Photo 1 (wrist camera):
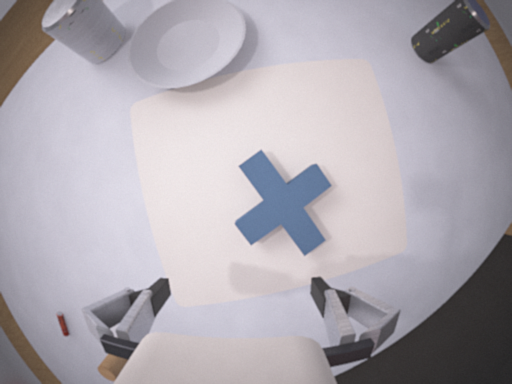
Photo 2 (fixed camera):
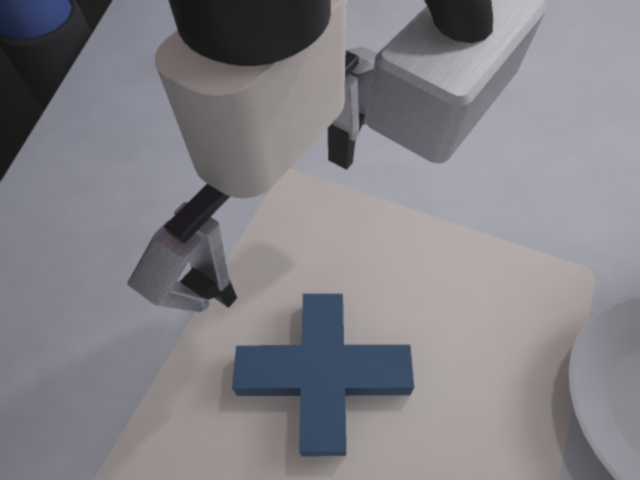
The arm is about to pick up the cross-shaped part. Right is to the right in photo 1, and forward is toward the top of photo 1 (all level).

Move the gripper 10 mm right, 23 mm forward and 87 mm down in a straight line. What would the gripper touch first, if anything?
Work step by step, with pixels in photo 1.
Path of the gripper's tip: (238, 289) to (252, 232)
Height above the table: 86 mm to -1 mm
After 70 mm, a finger hits the cross-shaped part at (302, 247).
Answer: The cross-shaped part
